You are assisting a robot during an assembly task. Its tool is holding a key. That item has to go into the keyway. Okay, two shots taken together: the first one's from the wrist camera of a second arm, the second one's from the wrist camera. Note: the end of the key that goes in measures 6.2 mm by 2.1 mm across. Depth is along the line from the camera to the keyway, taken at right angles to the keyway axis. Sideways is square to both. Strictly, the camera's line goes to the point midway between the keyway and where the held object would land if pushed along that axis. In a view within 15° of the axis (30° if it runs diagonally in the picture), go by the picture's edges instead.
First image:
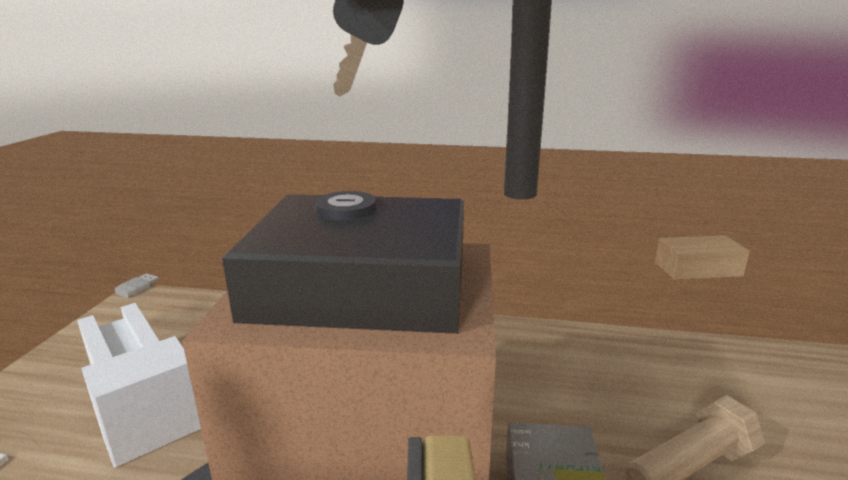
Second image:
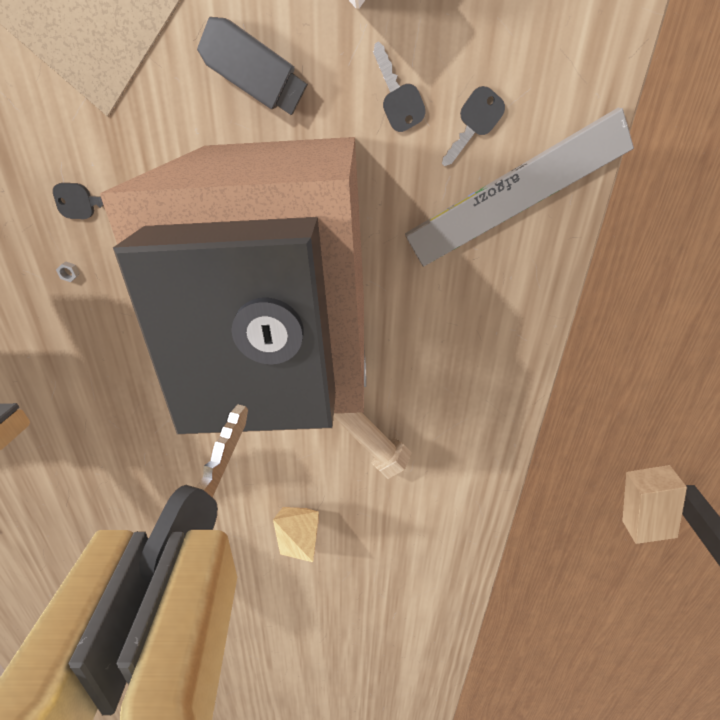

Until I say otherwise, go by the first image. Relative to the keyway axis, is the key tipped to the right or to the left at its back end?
right
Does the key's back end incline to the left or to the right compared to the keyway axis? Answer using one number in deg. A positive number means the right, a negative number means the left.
+20
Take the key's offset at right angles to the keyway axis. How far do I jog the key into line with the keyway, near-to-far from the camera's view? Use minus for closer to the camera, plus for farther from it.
-0.8 mm
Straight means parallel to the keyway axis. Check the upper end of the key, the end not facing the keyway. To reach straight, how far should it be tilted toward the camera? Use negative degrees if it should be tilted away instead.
-25°
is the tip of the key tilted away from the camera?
yes
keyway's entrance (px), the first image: (345, 200)
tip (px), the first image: (338, 94)
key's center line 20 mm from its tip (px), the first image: (357, 38)
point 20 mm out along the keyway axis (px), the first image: (341, 144)
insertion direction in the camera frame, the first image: [0.00, 0.92, 0.40]
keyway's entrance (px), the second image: (267, 334)
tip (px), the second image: (242, 407)
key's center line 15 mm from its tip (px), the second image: (215, 466)
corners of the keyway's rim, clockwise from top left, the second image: (260, 324), (269, 324), (273, 344), (264, 344)
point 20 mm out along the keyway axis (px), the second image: (253, 370)
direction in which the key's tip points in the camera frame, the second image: [0.28, -0.82, 0.50]
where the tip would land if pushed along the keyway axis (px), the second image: (269, 333)
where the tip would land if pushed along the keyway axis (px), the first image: (345, 199)
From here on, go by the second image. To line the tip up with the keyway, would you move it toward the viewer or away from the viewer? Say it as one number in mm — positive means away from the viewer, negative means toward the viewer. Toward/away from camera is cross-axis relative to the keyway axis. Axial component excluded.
+0.6
